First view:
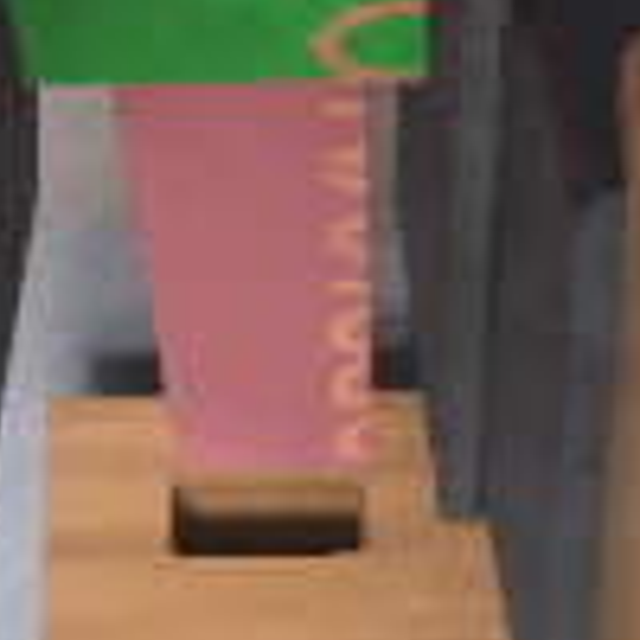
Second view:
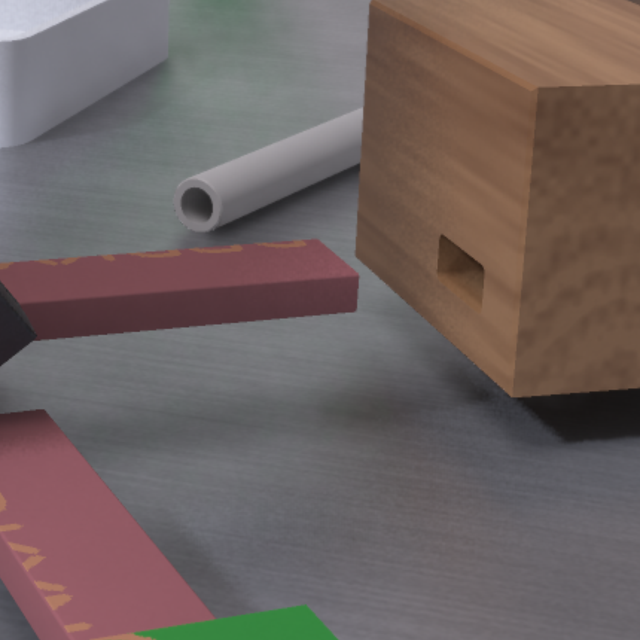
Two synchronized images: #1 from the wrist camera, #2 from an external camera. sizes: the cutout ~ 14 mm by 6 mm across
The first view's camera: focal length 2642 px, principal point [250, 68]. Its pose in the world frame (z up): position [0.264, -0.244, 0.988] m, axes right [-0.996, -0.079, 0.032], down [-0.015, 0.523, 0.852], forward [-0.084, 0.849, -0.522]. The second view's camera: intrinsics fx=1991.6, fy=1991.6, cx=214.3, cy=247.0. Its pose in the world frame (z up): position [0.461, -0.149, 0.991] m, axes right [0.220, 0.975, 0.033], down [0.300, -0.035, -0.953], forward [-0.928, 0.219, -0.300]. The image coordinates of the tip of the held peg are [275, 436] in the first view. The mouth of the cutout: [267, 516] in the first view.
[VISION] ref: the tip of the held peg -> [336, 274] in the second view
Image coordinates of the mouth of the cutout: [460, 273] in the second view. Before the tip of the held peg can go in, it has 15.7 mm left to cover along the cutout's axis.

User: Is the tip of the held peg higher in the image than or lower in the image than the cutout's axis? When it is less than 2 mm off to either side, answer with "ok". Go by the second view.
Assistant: ok
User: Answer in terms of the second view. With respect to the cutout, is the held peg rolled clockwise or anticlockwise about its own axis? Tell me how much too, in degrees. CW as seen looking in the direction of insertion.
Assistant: Clockwise, 2°
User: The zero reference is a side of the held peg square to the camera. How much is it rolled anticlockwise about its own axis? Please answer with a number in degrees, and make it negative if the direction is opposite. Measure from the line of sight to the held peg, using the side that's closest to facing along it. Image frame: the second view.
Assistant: -22
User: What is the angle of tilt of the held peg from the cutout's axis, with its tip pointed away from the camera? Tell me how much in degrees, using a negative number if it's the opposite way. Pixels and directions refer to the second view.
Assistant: +4
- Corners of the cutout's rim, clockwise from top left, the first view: [168, 478], [363, 475], [368, 554], [169, 558]
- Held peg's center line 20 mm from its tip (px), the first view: [263, 300]
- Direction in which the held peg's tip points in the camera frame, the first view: [0.05, 0.52, 0.85]
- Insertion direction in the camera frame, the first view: [-0.03, 0.52, 0.85]
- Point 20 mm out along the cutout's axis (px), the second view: [301, 282]
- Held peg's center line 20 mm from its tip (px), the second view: [175, 288]
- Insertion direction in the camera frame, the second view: [0.96, -0.05, 0.27]
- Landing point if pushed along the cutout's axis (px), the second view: [460, 267]
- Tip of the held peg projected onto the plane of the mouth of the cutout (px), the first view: [268, 525]
